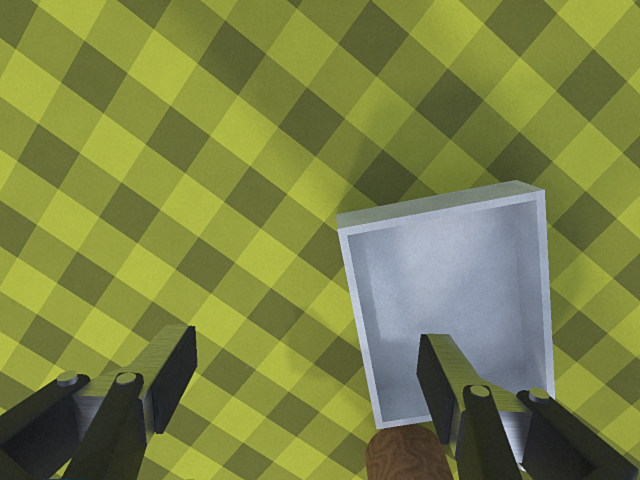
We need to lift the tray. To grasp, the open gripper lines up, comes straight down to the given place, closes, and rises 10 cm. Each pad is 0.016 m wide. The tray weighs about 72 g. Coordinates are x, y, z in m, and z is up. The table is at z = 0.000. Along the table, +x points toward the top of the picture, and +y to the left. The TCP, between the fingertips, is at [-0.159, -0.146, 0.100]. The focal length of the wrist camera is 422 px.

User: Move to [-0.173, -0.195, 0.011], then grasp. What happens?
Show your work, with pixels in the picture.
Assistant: Open fingertips: [335, 282] and [471, 287]
Their height above the table: 0.011 m
Way in: clear.
The fingers overlap it by 0.020 m from their tips.
Width at the pads: 0.005 m
Once gripped, the pads press on it head-on.
Weight: about 72 g
Center of mass: [442, 303], 0.051 m horizontally from the middle of where it's gripped
The pads can hold that.
Answer: It's held firmly, and lifts cleanly.

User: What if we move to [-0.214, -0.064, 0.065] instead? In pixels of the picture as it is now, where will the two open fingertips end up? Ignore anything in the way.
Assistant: [49, 409] and [212, 415]

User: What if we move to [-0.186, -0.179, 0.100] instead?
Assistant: [294, 413] and [505, 420]

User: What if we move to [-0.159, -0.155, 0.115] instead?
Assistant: [210, 371] and [456, 380]

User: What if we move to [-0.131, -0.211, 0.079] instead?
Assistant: [382, 247] and [587, 255]

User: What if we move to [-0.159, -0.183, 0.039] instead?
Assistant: [311, 279] and [469, 284]

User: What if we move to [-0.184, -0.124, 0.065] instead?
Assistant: [172, 354] and [345, 361]
